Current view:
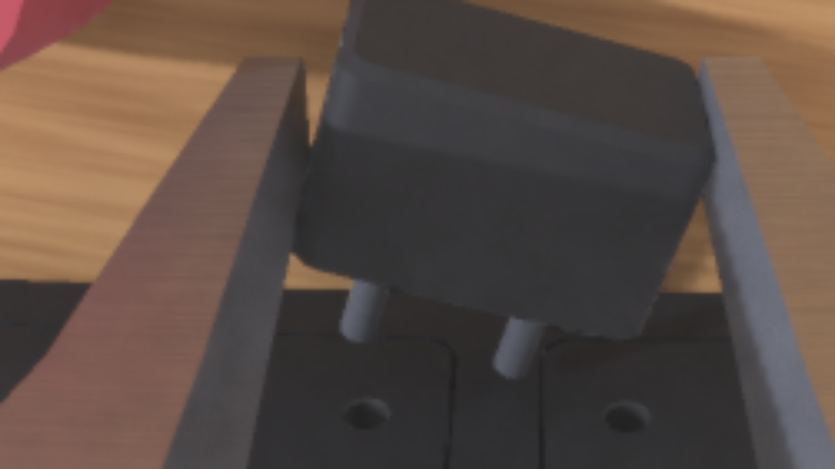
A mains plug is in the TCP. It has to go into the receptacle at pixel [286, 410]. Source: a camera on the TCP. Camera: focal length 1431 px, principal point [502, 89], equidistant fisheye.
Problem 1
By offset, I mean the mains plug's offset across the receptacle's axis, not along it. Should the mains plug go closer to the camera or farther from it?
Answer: Closer
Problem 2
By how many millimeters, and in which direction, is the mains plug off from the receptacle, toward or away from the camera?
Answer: 4 mm away from the camera
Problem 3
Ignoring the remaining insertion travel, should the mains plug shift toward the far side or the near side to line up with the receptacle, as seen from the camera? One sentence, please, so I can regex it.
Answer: It should shift toward the near side.
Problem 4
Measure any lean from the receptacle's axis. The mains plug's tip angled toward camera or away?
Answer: away
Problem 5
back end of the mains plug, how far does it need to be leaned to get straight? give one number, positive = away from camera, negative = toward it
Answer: +5°
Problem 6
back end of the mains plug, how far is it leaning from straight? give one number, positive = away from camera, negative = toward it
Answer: -5°
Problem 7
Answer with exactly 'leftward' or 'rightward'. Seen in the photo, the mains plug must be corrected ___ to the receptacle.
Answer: leftward
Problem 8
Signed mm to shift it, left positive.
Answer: 18 mm
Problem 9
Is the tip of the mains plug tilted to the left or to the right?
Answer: The tip is tilted to the left.
